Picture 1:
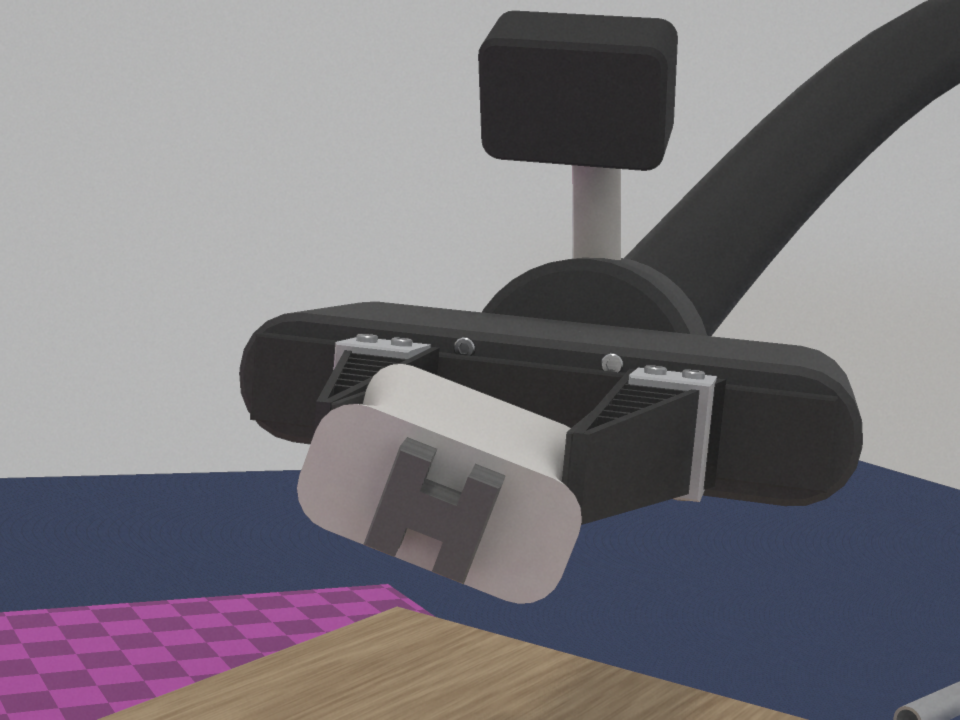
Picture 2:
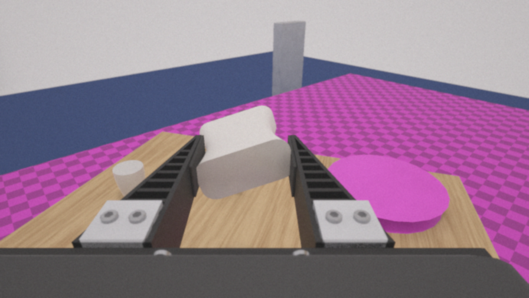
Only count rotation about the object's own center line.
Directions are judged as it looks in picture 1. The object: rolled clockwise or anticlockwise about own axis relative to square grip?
Clockwise

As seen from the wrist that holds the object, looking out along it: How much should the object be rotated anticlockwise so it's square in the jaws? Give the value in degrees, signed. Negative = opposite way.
-16.0

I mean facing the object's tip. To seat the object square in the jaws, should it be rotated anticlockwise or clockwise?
Anticlockwise

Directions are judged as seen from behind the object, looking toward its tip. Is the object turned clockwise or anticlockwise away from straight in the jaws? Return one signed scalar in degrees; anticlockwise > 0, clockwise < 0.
16.0
